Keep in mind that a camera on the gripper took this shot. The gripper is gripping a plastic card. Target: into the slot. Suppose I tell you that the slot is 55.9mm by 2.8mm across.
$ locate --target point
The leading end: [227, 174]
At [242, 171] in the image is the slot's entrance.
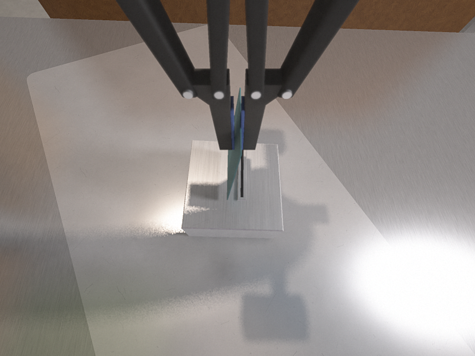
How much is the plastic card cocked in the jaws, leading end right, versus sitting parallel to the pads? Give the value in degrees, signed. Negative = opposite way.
-8
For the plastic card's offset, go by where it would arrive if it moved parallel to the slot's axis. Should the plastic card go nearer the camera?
No
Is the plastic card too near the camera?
Yes
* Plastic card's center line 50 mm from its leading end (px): [233, 148]
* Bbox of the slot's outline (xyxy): [240, 148, 243, 197]
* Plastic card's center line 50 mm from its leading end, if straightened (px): [228, 148]
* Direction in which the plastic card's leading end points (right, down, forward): [-0.14, 0.40, 0.91]
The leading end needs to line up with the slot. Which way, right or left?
Right
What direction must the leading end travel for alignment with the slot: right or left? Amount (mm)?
Right, 14 mm
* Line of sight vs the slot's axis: 25 degrees
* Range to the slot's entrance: 21.9 cm
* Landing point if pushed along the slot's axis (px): [227, 175]
